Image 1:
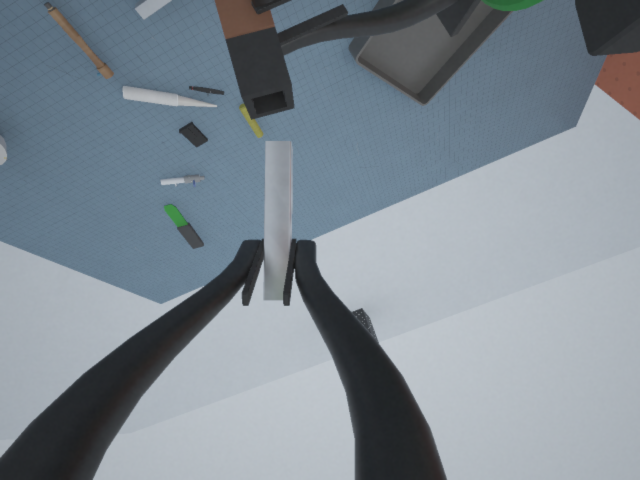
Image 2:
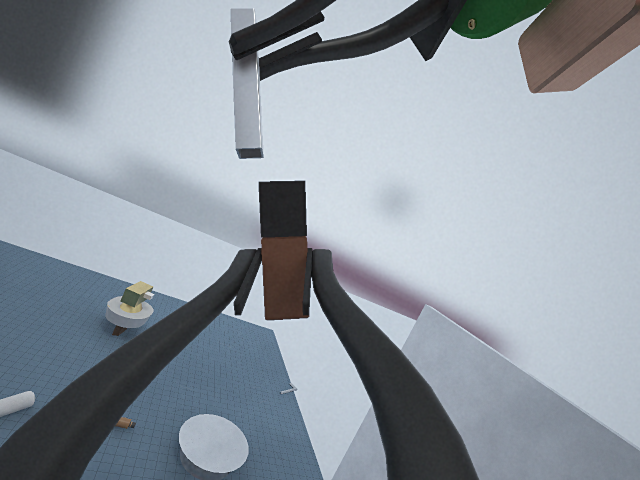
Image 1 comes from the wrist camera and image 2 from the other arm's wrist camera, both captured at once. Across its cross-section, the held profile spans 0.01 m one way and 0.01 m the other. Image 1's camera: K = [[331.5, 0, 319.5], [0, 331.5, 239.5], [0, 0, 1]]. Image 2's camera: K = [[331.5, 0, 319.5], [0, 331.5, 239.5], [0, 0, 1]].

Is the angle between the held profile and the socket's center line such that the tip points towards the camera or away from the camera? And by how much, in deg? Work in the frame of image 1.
1.3° towards
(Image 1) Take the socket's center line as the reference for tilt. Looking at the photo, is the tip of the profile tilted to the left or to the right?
To the right.
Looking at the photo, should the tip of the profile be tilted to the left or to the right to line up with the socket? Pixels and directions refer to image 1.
To the left.
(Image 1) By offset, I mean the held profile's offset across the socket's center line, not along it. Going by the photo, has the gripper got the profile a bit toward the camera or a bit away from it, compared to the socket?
A bit away from the camera, 12.1 mm.
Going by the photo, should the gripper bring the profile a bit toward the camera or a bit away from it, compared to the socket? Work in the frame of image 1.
A bit toward the camera, 12.1 mm.
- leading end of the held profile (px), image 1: [279, 145]
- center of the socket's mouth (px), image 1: [270, 103]
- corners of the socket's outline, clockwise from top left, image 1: [251, 98], [284, 90], [287, 106], [257, 114]
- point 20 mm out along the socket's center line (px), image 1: [284, 155]
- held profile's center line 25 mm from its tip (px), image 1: [278, 208]
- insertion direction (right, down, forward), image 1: [-0.27, -0.96, 0.07]
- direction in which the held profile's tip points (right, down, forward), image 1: [0.00, -1.00, 0.06]
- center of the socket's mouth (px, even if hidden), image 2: [282, 182]
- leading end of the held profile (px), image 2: [250, 153]
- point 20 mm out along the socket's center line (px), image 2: [280, 130]
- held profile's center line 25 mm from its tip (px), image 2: [247, 95]
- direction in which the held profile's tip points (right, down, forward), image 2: [0.07, 0.99, -0.15]
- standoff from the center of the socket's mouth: 0.0114 m
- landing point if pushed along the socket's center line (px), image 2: [251, 182]
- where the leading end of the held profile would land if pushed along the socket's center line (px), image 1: [271, 118]
